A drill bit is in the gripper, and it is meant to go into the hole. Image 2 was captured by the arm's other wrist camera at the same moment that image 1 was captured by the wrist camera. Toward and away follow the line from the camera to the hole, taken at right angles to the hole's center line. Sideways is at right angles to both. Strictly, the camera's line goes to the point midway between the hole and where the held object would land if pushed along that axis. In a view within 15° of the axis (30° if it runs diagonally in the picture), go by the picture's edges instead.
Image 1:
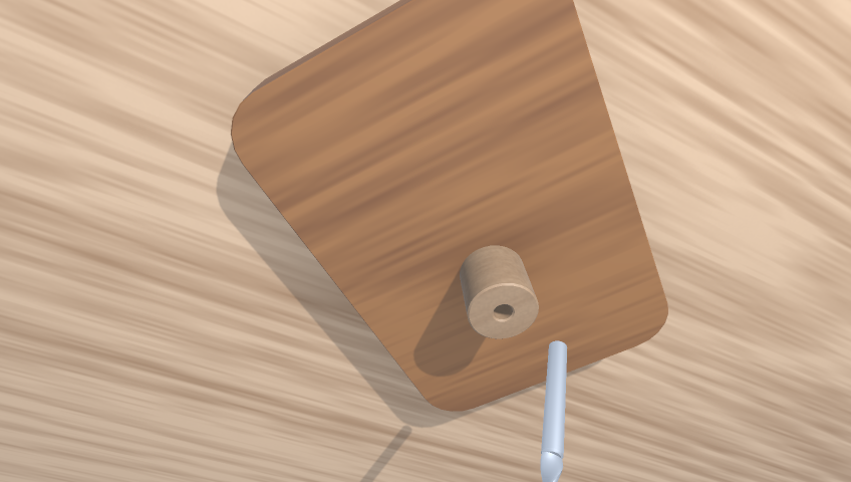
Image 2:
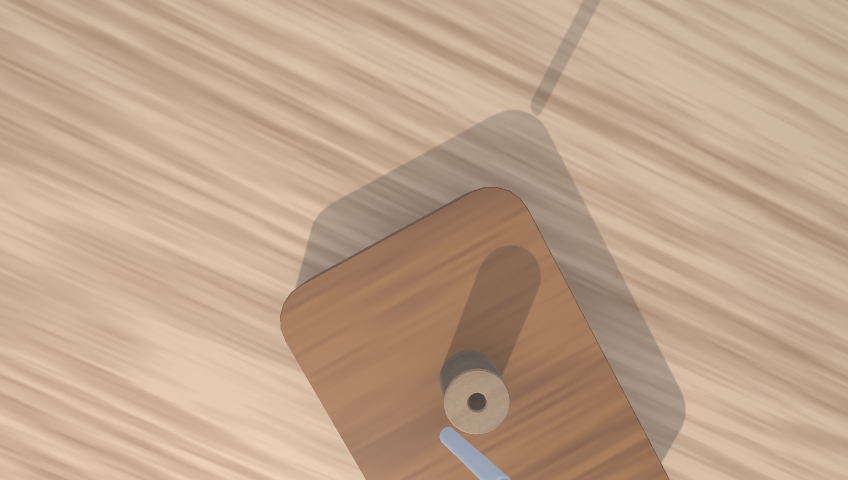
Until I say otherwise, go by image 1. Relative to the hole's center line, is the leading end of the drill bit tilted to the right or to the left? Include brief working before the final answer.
Leading end at [558, 346]
20 mm back along its center line: [553, 430]
If it were straight, that would be at [591, 428]
The difference has a component of 36.2 px to the left
At about 5.89 px/mm, that's 36.2 / 5.89 = 6.1 mm
Its rear end leans asin(6.1 / 20) = 18° that way, so its leading end points to the right
Answer: Right
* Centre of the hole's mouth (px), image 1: [503, 313]
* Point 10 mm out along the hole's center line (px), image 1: [512, 343]
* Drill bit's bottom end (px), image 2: [446, 434]
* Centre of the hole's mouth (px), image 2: [477, 402]
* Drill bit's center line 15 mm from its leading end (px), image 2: [477, 463]
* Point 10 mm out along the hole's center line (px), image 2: [484, 419]
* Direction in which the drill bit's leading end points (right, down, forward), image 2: [-0.34, 0.01, 0.94]
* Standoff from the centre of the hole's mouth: 12.9 mm
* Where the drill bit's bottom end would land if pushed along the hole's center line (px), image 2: [442, 410]
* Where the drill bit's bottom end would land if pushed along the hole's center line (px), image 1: [542, 306]
